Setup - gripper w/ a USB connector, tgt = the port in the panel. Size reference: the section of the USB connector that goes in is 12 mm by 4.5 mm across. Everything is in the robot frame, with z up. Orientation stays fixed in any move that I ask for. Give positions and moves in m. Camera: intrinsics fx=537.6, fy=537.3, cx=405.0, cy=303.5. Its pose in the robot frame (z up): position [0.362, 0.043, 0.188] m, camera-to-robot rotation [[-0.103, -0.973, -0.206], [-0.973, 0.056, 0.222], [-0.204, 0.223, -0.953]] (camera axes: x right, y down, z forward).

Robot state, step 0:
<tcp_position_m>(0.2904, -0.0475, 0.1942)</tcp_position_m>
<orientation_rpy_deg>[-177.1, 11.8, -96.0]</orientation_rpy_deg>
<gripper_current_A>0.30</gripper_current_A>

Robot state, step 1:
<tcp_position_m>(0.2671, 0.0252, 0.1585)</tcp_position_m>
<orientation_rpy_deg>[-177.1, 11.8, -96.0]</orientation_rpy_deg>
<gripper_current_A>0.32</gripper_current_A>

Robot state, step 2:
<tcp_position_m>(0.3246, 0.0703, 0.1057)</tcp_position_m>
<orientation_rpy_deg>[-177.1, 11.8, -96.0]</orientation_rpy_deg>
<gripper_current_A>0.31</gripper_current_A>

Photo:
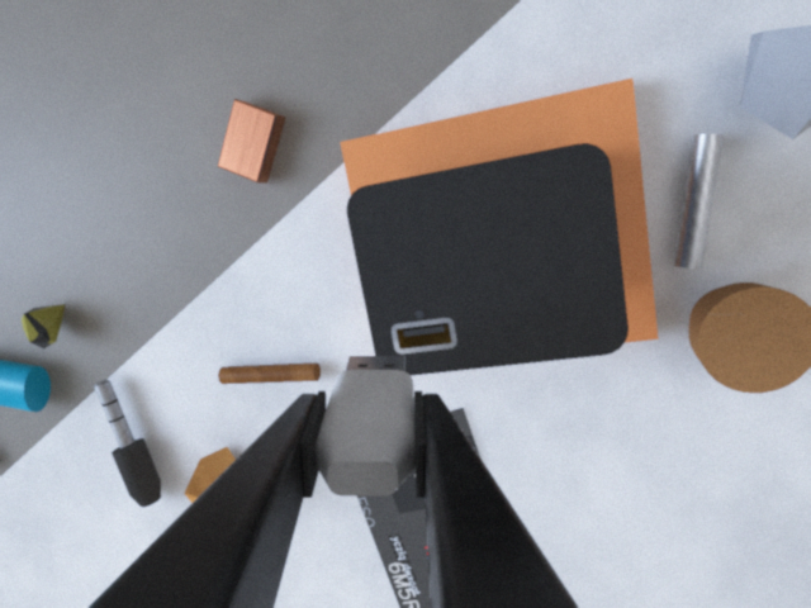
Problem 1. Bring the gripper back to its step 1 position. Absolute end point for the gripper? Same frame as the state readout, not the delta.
(0.2671, 0.0252, 0.1585)
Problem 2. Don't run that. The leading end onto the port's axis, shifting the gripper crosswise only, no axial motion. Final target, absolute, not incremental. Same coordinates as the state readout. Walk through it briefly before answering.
Now at (0.3246, 0.0703, 0.1057)
Move by (0.0027, -0.0083, 0.0000)
x: 0.3246 + 0.0027 = 0.3273
y: 0.0703 - 0.0083 = 0.0620
z: 0.1057 + 0.0000 = 0.1057
So: (0.3273, 0.0620, 0.1057)
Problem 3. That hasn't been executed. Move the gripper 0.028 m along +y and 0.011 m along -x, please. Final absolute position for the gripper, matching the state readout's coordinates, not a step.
(0.3136, 0.0983, 0.1057)
